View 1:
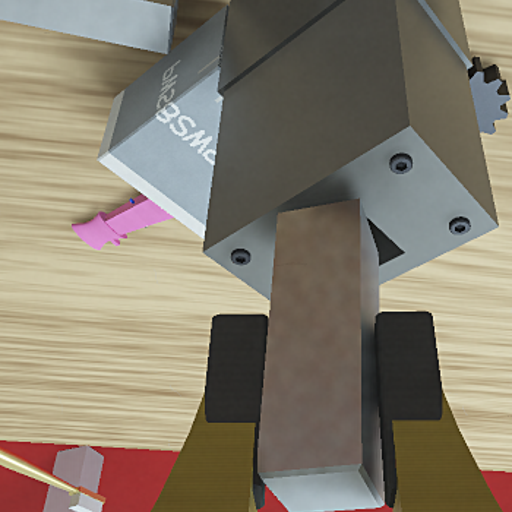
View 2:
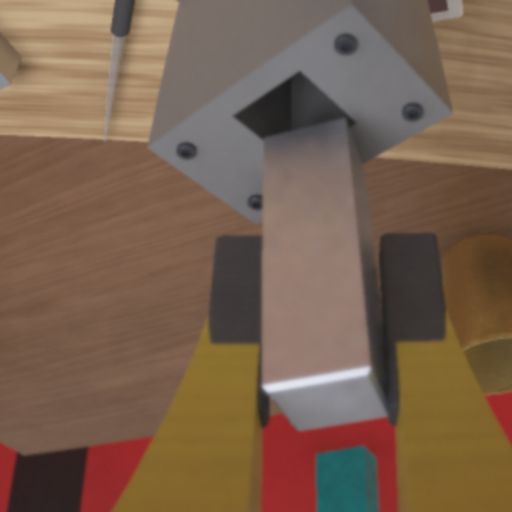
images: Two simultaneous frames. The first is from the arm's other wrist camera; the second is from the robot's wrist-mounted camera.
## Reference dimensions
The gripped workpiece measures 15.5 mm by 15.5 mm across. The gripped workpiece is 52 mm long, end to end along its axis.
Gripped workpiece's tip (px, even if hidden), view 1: (329, 231)
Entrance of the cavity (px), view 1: (348, 248)
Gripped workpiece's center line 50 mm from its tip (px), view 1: (322, 481)
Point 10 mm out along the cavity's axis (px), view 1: (349, 287)
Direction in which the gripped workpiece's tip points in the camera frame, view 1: [0.04, -0.81, 0.58]
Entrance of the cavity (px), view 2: (294, 119)
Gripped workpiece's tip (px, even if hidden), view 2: (316, 154)
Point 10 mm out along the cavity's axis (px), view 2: (294, 158)
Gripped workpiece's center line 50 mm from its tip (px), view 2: (330, 393)
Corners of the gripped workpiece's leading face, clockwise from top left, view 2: (268, 137), (342, 118), (361, 171), (291, 187)
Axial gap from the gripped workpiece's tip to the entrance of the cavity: 2.0 mm
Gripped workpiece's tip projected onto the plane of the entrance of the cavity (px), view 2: (315, 146)
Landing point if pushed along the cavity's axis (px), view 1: (329, 223)
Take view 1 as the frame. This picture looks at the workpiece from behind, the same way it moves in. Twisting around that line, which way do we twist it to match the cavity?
Counterclockwise.
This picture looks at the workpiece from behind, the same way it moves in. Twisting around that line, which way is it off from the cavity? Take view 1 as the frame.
Clockwise.
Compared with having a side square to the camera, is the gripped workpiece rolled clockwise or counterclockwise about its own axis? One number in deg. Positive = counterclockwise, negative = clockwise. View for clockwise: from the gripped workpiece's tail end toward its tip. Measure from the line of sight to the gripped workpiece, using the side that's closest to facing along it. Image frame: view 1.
16
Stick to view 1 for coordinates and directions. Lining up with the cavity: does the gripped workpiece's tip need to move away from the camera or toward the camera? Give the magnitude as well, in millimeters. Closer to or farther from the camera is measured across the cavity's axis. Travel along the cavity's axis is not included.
Away, 7.4 mm
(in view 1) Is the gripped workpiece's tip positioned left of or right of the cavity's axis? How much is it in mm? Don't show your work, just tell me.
Left, 3.5 mm
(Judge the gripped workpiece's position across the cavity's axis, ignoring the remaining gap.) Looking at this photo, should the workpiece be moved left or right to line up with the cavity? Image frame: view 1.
It should be moved right.
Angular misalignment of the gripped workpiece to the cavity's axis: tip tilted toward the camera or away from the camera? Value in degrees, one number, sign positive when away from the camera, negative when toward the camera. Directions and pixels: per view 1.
-1
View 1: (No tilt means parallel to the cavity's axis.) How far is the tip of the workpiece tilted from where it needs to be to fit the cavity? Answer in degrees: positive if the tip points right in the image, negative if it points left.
+2°
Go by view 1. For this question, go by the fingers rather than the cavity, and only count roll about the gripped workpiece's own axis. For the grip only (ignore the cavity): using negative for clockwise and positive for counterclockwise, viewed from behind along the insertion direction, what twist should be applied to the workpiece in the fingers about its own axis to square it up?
-15°
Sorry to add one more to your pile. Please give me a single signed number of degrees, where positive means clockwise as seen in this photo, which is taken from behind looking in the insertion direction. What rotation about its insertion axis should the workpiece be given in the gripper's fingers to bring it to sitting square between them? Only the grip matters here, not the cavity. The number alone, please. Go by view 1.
15
